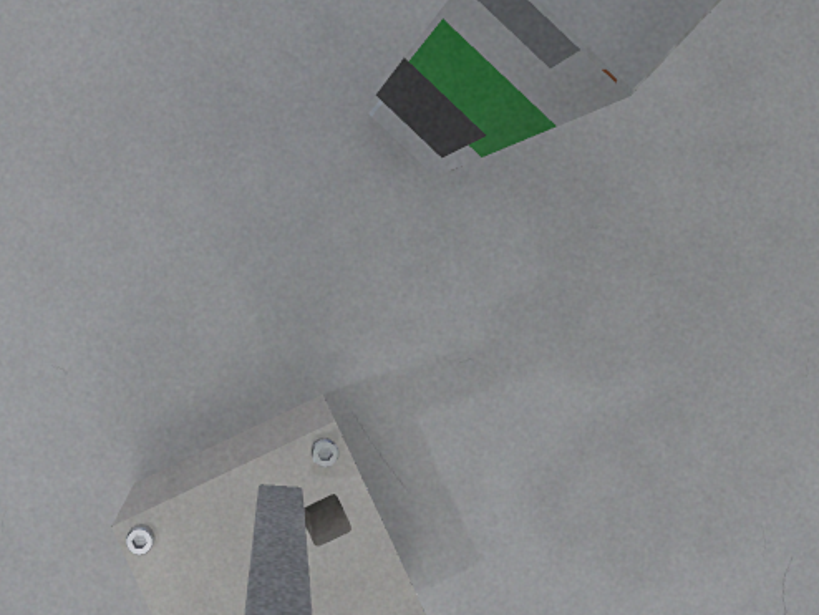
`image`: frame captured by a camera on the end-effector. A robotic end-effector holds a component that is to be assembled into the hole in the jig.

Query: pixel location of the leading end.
(279, 507)
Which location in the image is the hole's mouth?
(325, 520)
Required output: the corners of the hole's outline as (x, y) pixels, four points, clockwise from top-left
(298, 510), (335, 492), (353, 530), (315, 548)
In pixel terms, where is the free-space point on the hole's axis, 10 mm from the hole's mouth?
(330, 540)
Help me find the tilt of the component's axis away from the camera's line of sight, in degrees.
24°
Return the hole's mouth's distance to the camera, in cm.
15.9 cm
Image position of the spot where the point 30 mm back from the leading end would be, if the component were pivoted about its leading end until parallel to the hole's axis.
(286, 588)
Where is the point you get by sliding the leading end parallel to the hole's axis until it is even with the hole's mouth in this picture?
(276, 475)
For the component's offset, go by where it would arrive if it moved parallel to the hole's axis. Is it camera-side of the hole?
Yes.
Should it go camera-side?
No.
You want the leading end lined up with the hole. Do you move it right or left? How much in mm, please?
Right, 9.9 mm
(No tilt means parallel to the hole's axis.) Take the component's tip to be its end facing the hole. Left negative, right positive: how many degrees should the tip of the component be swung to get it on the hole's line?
-3°
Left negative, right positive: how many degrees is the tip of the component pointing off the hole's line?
3°
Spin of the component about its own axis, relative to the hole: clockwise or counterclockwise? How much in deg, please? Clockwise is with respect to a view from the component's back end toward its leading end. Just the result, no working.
Clockwise, 28°
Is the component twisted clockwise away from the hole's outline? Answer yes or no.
Yes
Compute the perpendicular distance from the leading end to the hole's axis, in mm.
16.3 mm
